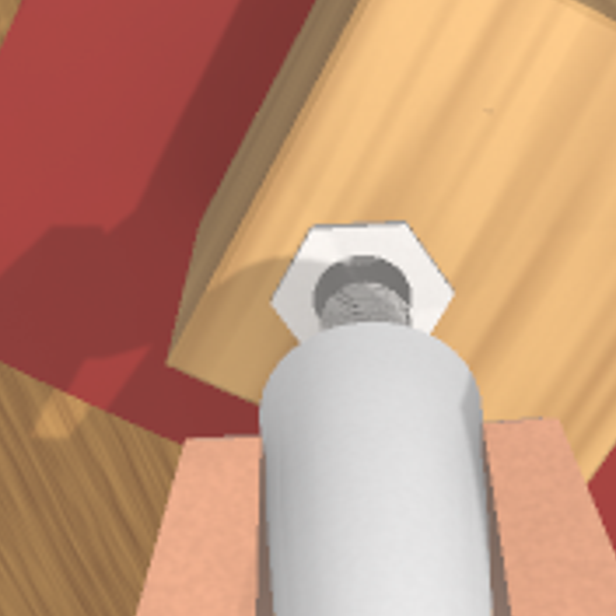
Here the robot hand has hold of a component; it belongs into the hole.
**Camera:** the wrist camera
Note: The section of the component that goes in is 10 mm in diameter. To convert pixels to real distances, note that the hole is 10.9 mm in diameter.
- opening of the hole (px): (362, 299)
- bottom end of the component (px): (365, 319)
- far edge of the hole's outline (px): (365, 341)
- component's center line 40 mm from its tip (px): (378, 544)
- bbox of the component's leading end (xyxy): [321, 280, 408, 356]
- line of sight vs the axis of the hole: 27 deg
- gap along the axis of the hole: 2.0 mm
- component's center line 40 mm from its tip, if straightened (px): (378, 544)
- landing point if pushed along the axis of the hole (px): (364, 310)

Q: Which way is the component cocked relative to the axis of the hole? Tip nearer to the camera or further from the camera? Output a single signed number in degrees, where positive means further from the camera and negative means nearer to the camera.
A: 0

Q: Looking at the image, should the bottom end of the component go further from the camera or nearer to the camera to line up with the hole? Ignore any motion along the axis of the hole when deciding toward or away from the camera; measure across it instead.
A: nearer

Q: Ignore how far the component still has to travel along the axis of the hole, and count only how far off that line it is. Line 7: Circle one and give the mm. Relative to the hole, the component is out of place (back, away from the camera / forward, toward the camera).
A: Back, away from the camera, 1.5 mm
